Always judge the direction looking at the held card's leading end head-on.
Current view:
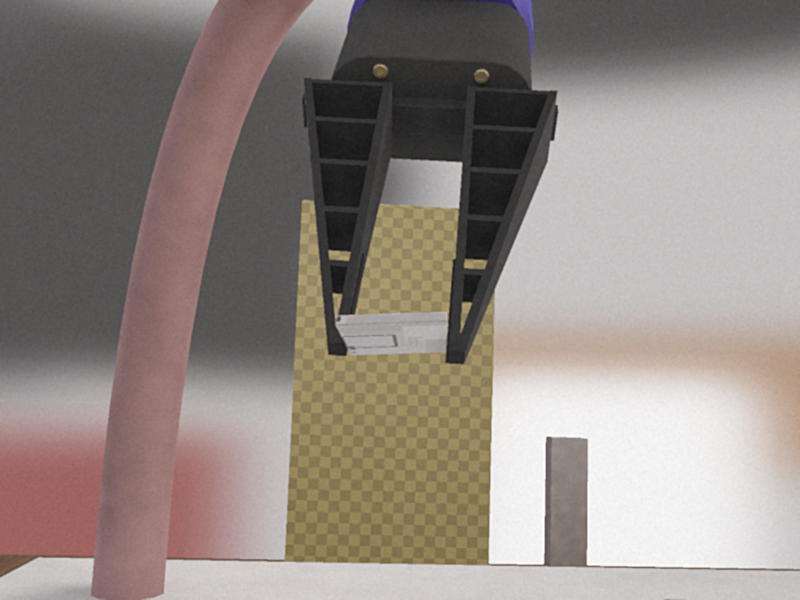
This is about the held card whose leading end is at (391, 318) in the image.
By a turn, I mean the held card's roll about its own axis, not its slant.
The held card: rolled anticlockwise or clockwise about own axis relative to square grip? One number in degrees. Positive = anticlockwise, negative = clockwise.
6
